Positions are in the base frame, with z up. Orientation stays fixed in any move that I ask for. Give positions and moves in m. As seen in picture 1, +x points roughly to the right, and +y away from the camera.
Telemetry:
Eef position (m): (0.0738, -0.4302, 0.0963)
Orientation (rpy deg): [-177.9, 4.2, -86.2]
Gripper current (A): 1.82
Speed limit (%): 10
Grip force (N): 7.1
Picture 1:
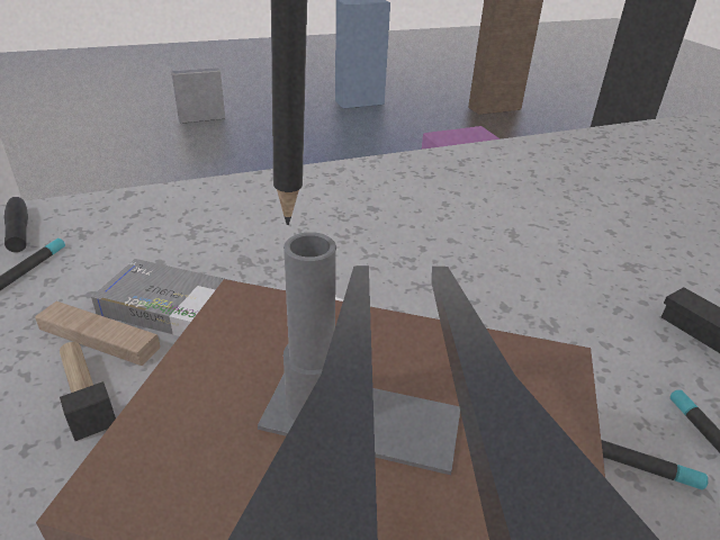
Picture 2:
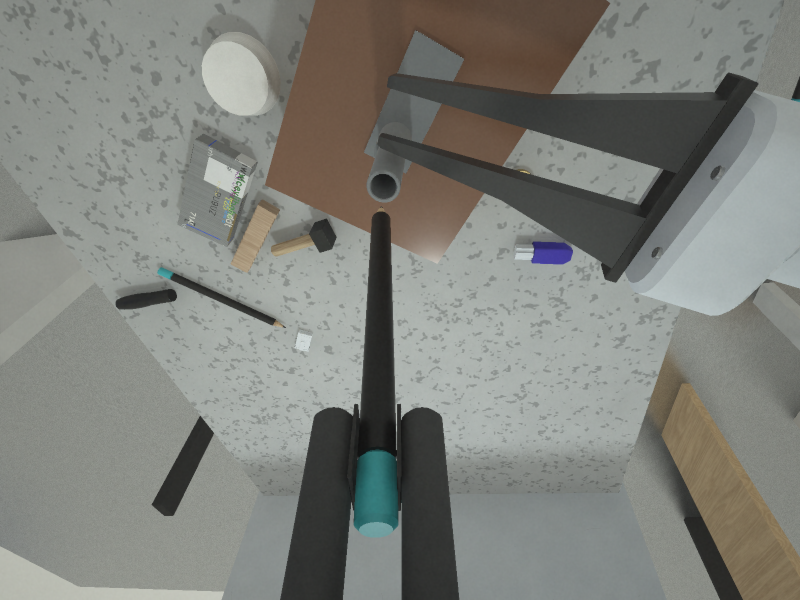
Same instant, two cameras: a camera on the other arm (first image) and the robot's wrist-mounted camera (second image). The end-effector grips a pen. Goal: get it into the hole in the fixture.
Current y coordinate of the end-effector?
-0.4302 m
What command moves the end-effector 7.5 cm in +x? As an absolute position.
(0.1488, -0.4302, 0.0963)
